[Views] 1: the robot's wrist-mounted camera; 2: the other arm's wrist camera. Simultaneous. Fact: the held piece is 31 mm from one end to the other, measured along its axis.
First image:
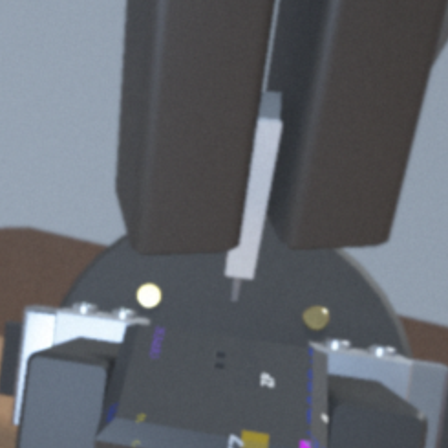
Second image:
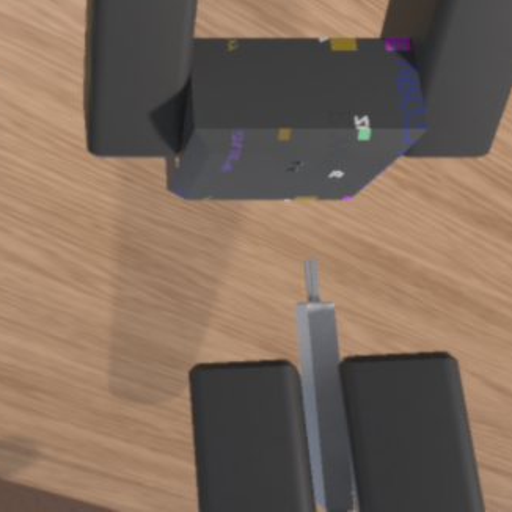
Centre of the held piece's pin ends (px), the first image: [234, 292]
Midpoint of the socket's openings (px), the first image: [219, 359]
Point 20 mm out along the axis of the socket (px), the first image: [233, 246]
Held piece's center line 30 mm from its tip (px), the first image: [265, 115]
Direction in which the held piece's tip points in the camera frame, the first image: [0.06, 0.72, 0.69]
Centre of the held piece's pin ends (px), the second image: [309, 259]
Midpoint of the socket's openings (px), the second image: [294, 167]
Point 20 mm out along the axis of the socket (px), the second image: [310, 310]
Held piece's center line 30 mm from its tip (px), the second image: [331, 494]
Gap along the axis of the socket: 12.9 mm
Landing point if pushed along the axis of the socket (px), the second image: [299, 168]
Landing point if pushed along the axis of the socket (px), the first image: [225, 363]
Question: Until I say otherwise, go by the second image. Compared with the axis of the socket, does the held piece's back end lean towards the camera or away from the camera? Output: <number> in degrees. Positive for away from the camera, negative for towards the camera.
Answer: 9.2
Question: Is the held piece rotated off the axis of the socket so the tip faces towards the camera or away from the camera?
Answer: Towards
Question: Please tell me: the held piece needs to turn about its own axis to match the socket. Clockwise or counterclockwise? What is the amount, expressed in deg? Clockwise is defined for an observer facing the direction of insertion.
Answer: Unclear from this view: somewhere between 11.0° clockwise and 18.0° counterclockwise. A closer look or another angle would help.
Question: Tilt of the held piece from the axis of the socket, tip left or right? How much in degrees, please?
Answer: Right, 1.1°
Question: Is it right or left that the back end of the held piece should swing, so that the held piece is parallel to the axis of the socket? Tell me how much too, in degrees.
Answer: Right, 1.1°
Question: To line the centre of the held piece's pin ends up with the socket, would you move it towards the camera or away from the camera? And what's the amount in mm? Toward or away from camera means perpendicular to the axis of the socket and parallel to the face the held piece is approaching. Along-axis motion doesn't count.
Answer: Towards, 1.0 mm
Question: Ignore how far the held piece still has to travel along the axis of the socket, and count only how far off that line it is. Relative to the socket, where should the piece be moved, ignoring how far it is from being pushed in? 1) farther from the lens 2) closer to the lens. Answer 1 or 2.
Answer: 2
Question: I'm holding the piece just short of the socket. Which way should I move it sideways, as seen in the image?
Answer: Left.
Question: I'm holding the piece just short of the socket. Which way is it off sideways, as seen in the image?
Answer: Right.
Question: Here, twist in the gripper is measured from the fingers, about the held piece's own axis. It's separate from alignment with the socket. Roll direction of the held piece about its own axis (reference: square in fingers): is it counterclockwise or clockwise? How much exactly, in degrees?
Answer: Unclear from this view: probably between 25.0° clockwise and 3.0° counterclockwise. I'd look again from closer, or from another side.
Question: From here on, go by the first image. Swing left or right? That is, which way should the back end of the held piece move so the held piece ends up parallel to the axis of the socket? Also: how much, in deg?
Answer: Left, 1.7°
